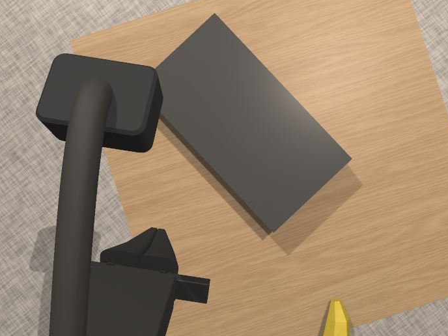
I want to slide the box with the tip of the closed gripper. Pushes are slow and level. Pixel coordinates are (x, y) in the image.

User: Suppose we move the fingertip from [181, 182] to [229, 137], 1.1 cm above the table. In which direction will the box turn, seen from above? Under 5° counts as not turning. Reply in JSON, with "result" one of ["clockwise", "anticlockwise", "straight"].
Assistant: {"result": "straight"}
